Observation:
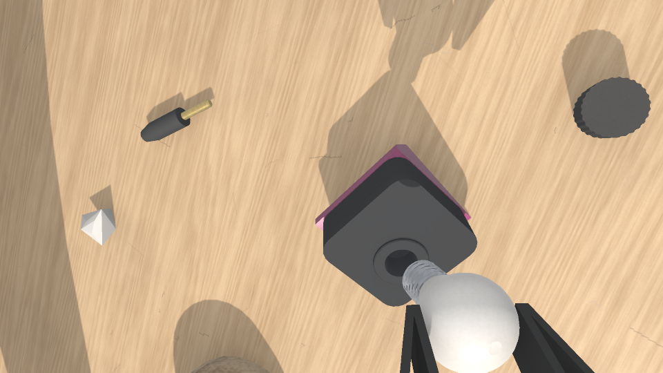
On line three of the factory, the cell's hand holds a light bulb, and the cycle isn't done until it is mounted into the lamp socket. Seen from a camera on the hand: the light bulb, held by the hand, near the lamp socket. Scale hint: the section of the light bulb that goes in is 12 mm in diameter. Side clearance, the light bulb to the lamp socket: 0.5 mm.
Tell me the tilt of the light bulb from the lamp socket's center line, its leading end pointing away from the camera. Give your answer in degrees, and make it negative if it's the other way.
12
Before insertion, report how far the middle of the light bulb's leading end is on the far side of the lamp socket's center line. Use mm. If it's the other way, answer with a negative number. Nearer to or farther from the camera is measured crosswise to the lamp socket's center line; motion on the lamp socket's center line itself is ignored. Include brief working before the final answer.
Leading end at (420, 278), lamp socket at (401, 263)
Gap along the axis ≈ 33.7 mm
Pushed straight in, it lands at (402, 217)
Its miss has a component of 44.1 px toward the camera
Scale that way ≈ 2.2 px/mm
Offset = 44.1 / 2.2 = 20.0 mm
So: -20.0
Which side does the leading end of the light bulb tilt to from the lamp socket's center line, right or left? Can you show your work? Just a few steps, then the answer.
Leading end at (420, 278)
30 mm back along its center line: (475, 330)
If it were straight, that would be at (444, 361)
The difference has a component of 37.8 px right
At about 4.41 px/mm, that's 37.8 / 4.41 = 8.6 mm
Its rear end leans asin(8.6 / 30) = 17° that way, so its leading end points left
So: left
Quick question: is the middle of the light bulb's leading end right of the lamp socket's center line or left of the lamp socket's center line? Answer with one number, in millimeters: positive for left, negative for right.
-4.7
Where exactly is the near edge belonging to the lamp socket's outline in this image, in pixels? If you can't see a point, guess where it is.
(397, 250)
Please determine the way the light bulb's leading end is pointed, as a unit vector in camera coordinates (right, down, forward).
[-0.23, -0.20, 0.95]
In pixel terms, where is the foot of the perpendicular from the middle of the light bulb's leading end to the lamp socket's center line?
(417, 329)
